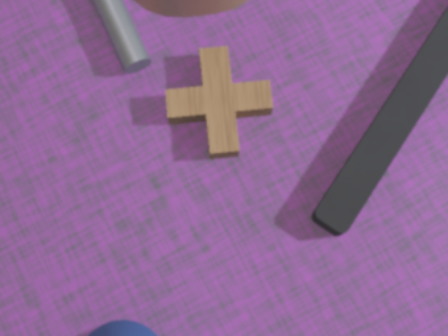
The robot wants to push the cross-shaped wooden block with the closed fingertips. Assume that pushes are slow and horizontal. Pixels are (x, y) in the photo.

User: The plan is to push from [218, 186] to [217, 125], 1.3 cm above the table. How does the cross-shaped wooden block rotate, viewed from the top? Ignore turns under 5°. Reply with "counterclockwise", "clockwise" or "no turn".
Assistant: no turn

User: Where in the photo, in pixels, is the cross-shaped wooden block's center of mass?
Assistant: [218, 102]
